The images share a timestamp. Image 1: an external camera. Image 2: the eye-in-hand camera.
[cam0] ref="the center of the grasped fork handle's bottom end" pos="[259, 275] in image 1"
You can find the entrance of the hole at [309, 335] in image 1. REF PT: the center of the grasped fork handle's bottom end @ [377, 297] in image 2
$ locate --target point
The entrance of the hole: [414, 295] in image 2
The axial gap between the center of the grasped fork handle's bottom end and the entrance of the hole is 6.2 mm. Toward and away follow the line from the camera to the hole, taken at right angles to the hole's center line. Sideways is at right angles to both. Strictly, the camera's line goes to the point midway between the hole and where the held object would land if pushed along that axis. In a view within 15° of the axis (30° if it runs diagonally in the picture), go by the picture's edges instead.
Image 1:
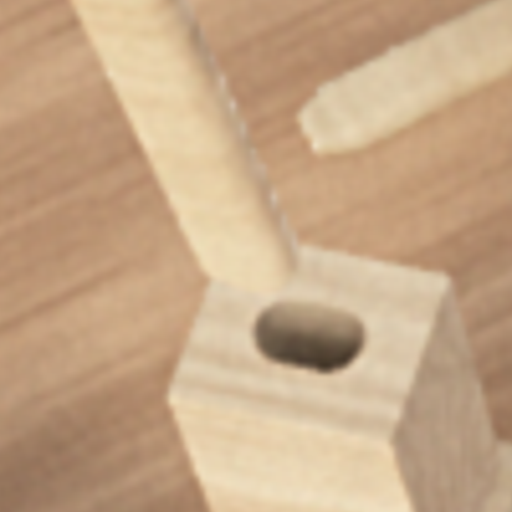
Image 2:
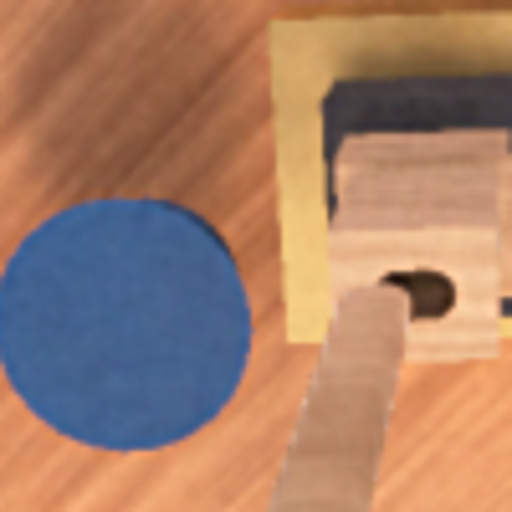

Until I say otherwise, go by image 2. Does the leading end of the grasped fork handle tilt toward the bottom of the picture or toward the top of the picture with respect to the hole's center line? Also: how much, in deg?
up, 3.0°
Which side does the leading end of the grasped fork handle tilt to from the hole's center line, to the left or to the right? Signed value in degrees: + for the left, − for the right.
-1.4
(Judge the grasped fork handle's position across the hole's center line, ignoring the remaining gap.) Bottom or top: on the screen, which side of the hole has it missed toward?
top
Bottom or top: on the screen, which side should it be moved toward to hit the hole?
bottom
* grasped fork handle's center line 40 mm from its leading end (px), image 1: [155, 54]
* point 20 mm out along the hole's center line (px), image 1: [271, 222]
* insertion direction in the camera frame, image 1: [0.03, 0.58, 0.81]
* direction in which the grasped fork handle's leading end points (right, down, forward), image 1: [0.06, 0.55, 0.84]
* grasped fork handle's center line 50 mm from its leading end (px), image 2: [330, 469]
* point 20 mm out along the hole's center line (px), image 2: [407, 343]
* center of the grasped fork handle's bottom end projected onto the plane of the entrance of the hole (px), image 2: [380, 284]
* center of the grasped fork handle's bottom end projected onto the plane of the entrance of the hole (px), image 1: [271, 310]
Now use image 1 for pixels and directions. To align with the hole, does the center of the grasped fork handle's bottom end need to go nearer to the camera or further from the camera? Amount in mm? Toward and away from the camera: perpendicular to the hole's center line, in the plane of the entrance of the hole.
nearer, 3.6 mm
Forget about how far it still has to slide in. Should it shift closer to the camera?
Yes
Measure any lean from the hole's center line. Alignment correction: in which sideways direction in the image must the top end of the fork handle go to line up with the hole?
Right
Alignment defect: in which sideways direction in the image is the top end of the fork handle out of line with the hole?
Left
